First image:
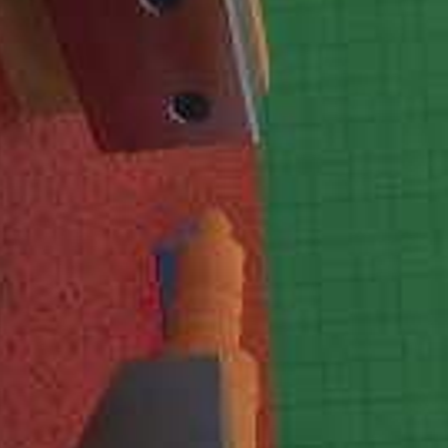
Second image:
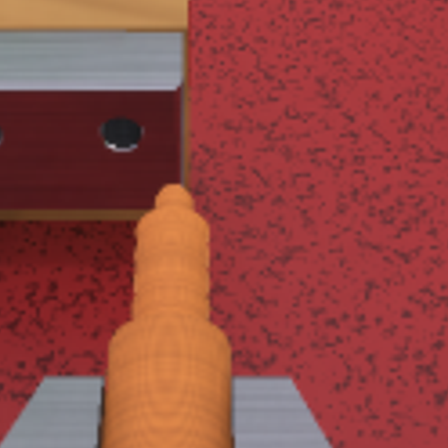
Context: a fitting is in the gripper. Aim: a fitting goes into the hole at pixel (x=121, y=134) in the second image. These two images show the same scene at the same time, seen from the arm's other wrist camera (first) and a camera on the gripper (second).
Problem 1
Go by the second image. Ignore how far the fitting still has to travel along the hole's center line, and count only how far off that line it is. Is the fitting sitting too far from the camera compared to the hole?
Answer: No
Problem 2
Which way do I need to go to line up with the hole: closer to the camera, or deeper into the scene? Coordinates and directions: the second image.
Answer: Deeper into the scene.
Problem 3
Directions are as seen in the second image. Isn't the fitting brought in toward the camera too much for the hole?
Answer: Yes
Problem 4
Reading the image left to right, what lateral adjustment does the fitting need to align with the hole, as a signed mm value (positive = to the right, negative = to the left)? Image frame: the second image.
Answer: -7.2 mm
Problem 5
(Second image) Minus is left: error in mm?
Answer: 7.2 mm
